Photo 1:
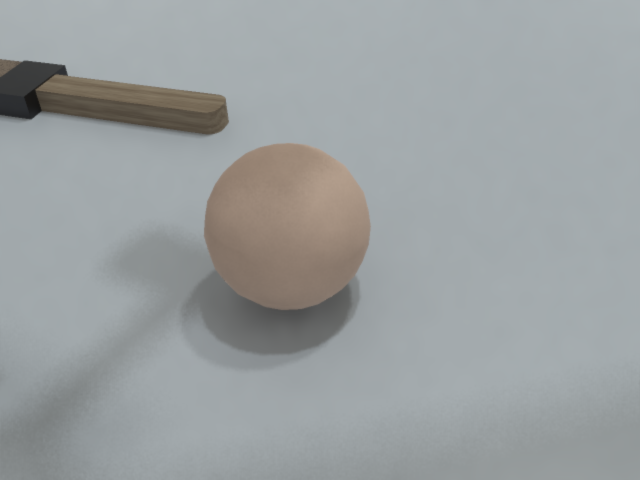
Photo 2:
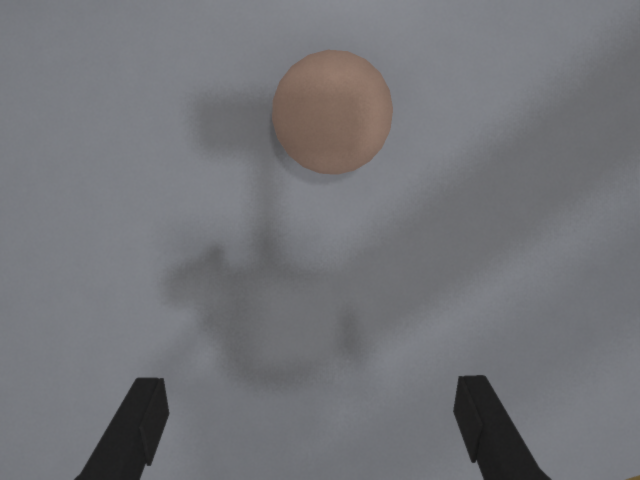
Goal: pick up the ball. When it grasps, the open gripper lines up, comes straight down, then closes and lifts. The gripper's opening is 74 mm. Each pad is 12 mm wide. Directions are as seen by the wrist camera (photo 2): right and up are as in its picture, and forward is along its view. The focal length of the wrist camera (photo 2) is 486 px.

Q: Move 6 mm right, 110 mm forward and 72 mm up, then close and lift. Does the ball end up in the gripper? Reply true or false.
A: false

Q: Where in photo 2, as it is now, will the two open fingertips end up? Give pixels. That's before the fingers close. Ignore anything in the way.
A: (251, 171) and (404, 171)

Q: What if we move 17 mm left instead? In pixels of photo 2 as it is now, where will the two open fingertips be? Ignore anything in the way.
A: (98, 395) and (387, 392)

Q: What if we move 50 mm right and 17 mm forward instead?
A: (357, 377) and (610, 375)

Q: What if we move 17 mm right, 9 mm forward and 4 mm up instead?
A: (238, 370) and (508, 368)

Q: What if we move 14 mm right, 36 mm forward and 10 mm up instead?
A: (243, 331) and (467, 330)

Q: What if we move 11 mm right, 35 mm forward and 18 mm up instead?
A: (235, 307) and (460, 306)

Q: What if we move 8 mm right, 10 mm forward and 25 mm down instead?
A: (207, 474) and (473, 471)

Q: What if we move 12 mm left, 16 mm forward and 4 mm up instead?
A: (143, 365) and (399, 363)
